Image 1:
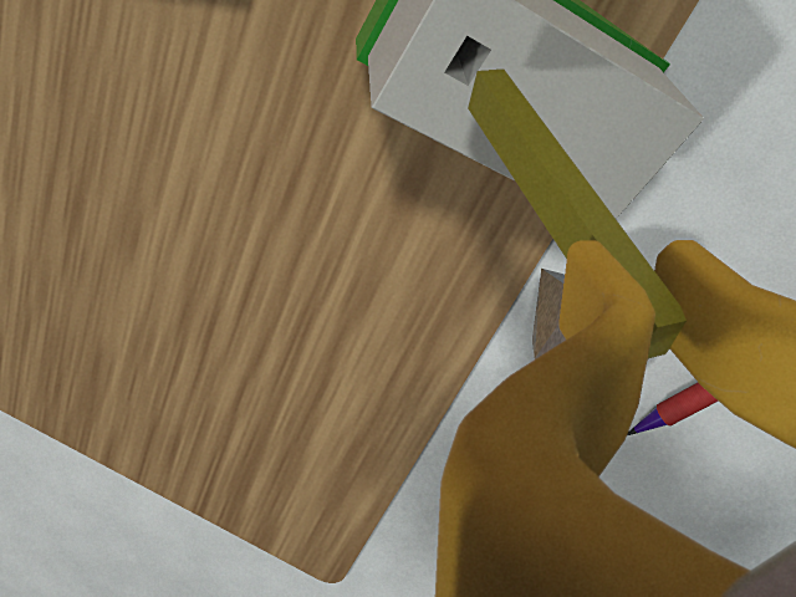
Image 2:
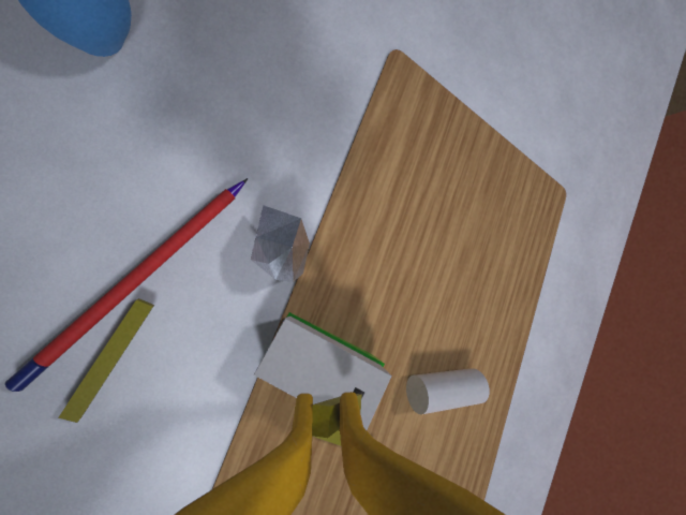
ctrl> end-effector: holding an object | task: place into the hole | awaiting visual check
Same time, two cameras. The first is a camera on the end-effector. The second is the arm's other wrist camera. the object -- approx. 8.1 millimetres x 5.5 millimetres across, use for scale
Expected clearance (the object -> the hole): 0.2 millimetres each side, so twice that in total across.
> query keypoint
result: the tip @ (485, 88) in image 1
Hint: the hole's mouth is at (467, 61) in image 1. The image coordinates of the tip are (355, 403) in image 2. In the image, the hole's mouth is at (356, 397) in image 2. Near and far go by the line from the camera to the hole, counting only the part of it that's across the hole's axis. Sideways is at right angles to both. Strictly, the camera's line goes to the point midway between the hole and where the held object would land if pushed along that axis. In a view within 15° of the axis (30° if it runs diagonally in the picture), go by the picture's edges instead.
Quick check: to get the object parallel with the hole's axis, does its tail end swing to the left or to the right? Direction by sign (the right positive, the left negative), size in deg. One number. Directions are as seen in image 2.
11
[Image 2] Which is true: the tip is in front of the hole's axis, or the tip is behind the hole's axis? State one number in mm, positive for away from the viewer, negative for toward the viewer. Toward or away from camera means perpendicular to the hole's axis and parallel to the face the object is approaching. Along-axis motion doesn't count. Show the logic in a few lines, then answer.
Image 2: tip at (355, 403), hole at (356, 397)
Image 1: tip at (485, 88), hole at (467, 61)
Let g be the gap along the axis, d the offset away from image 2's camera, and s the offset to the right in image 2
s ≈ -1.4 mm
In image 2 it looks 2.1 mm out along the axis: 0.3 g + 0.96 d + 0.01 s = 2.1
In image 1 it looks 5.9 mm out along the axis: 0.38 g - 0.92 d - 0.03 s = 5.9
Solving: g = 11.8 mm, d = -1.5 mm
Final answer: -1.5
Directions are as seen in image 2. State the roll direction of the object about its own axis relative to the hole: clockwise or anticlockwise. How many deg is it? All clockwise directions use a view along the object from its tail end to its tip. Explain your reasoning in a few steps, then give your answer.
Across its tip, its midline runs from (355, 412) to (356, 393)
Matched to the hole, that would run from (351, 411) to (359, 394)
So it's rolled about 24° anticlockwise
Final answer: 24° anticlockwise
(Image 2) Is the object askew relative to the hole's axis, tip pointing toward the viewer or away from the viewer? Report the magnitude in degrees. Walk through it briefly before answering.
Tip at (355, 403)
50 mm back along its center line: (329, 416)
If it were straight, that would be at (374, 453)
The difference has a component of 50.0 px toward the viewer
At about 3.33 px/mm, that's 50.0 / 3.33 = 15.0 mm
Its tail end leans asin(15.0 / 50) = 17° that way, so its tip points away from the viewer
Final answer: 17° away
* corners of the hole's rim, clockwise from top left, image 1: (467, 35), (491, 49), (468, 86), (444, 72)
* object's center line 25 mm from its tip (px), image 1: (545, 174)
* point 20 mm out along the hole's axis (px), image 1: (482, 102)
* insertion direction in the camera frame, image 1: [-0.06, -0.63, 0.77]
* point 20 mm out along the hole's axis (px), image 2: (361, 410)
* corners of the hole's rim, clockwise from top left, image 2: (355, 386), (365, 392), (357, 407), (347, 402)
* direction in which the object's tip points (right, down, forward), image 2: [0.20, 0.38, 0.91]
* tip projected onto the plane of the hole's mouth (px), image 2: (352, 395)
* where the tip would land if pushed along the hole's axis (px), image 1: (476, 65)
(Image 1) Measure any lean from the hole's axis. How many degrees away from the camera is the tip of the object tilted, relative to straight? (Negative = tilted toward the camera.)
-18°
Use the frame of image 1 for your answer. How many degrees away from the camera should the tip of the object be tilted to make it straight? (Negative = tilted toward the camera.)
18°
